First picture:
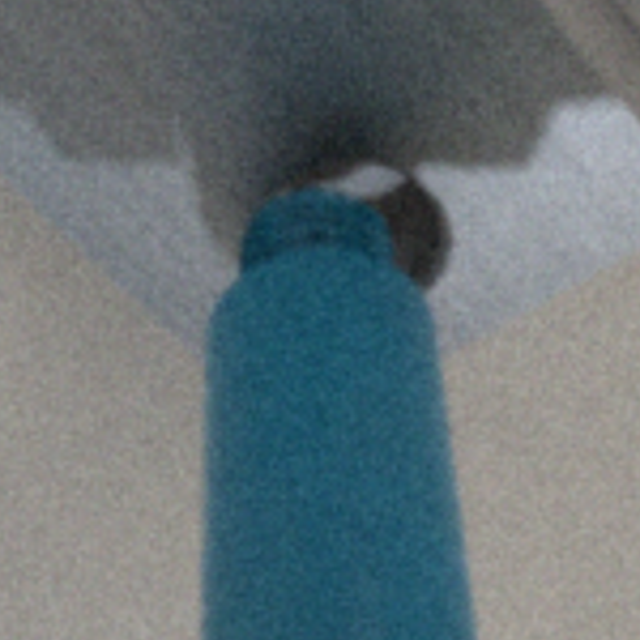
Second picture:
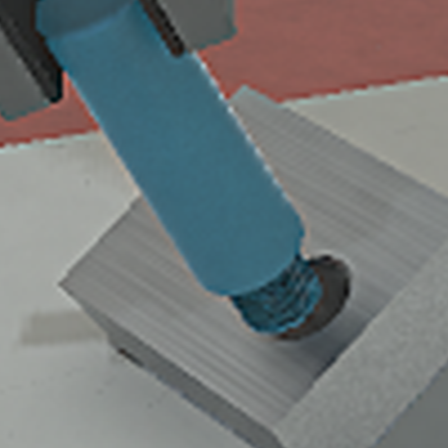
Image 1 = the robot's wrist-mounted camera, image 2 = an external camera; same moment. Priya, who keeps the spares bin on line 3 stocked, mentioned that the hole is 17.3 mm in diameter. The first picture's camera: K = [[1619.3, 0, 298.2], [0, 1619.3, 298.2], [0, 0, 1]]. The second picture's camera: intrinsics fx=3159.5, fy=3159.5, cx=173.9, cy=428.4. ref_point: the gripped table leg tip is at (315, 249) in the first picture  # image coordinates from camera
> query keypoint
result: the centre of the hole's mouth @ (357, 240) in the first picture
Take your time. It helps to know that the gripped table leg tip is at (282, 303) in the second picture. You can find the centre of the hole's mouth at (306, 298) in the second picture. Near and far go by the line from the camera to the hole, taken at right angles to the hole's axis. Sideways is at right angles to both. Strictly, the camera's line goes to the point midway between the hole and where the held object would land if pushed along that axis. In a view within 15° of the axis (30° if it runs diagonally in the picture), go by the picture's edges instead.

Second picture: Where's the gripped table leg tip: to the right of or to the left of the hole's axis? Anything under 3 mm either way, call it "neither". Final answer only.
Left

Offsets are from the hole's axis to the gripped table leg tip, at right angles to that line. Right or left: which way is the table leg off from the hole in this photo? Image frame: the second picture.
It's off to the left.

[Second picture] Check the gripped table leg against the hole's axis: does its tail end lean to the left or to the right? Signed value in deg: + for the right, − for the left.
6

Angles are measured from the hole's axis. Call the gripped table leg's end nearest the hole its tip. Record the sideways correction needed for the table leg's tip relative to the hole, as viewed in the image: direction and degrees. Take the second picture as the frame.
Right, 6°
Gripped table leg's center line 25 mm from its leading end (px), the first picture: (325, 408)
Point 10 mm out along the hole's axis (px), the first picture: (351, 299)
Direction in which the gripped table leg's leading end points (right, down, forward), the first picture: [-0.03, -0.60, 0.80]
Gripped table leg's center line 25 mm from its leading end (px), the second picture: (226, 214)
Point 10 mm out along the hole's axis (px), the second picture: (279, 265)
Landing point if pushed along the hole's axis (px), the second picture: (286, 307)
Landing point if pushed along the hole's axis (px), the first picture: (316, 241)

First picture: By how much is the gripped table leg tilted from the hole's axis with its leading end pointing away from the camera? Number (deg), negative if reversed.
1

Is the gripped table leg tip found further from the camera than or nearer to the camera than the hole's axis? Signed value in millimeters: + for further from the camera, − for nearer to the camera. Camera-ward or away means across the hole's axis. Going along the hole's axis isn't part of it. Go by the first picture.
0.8
